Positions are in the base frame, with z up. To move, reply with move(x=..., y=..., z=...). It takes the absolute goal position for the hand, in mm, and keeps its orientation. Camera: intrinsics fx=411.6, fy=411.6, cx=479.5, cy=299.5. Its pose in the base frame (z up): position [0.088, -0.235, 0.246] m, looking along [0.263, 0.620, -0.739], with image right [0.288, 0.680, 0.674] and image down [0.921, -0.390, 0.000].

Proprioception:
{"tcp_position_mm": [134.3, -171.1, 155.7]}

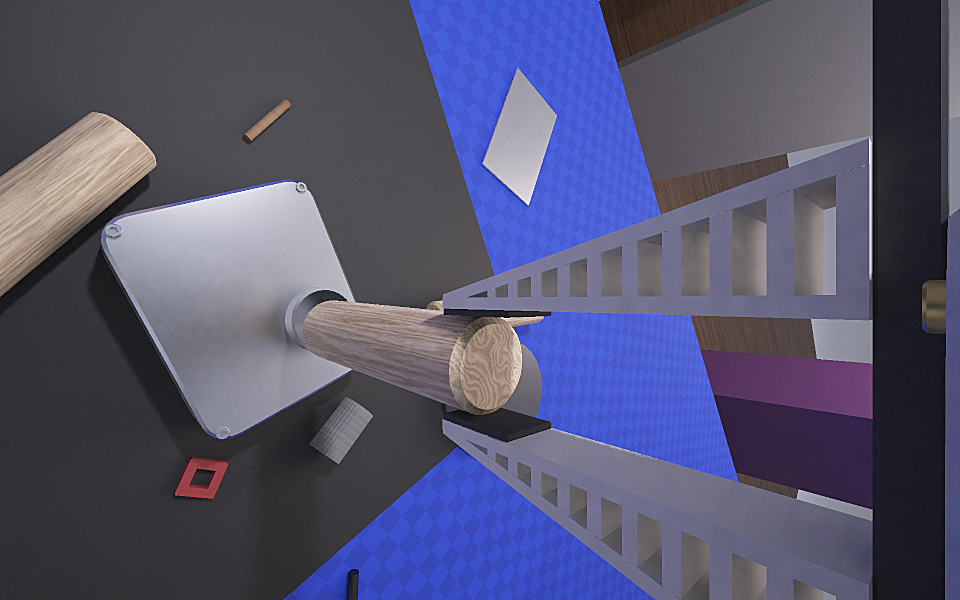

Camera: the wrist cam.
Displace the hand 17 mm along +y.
move(x=134.3, y=-154.1, z=155.7)
